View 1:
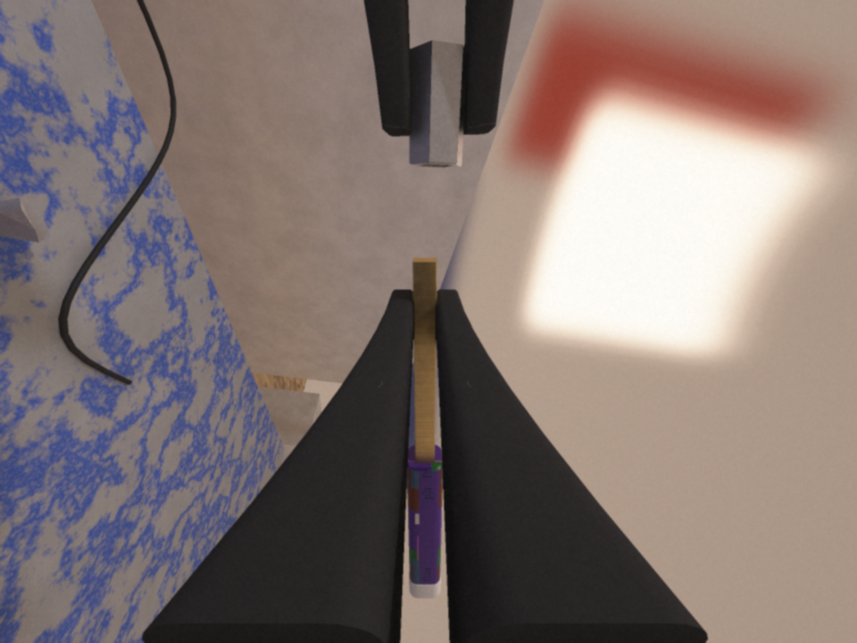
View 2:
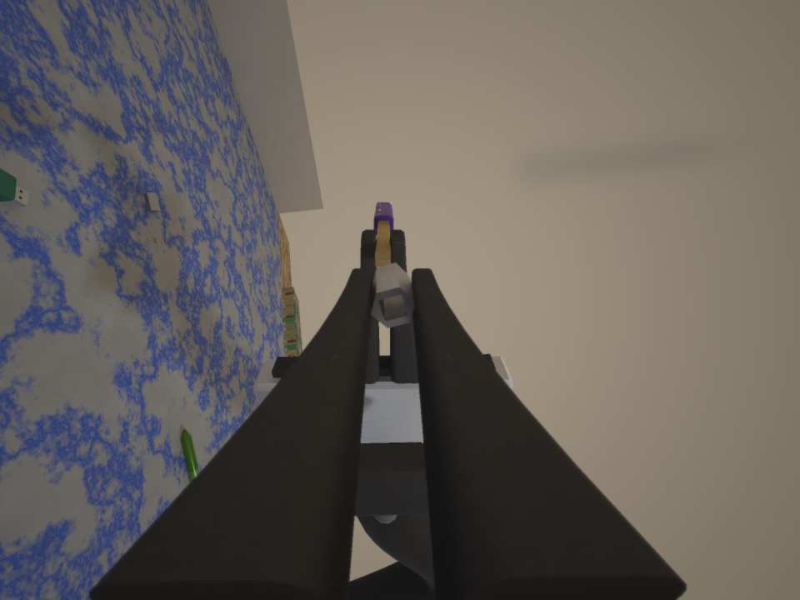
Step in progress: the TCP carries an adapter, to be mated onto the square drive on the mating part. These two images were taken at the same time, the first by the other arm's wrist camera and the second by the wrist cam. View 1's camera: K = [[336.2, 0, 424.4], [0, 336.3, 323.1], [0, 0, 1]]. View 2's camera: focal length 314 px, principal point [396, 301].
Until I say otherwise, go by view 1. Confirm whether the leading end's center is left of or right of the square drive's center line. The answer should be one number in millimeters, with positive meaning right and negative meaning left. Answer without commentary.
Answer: 2.6
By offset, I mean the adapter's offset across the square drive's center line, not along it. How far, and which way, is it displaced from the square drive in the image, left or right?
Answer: 2.6 mm right
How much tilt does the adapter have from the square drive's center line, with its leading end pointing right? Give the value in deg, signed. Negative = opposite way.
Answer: -1
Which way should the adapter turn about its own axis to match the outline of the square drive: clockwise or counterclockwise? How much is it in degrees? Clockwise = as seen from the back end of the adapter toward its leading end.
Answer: 15° clockwise
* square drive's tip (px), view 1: [424, 259]
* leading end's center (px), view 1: [436, 165]
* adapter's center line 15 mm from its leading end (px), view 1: [438, 91]
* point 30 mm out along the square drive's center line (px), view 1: [424, 129]
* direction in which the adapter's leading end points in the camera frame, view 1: [-0.02, 0.94, 0.35]
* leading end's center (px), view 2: [390, 280]
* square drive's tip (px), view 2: [383, 259]
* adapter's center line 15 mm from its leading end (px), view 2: [392, 297]
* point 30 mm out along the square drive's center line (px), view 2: [382, 287]
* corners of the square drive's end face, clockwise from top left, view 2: [375, 251], [390, 251], [390, 266], [375, 266]
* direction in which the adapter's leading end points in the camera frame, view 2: [-0.05, -0.42, 0.91]
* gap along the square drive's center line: 22.4 mm
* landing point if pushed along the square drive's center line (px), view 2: [389, 260]
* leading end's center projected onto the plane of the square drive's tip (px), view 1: [434, 259]
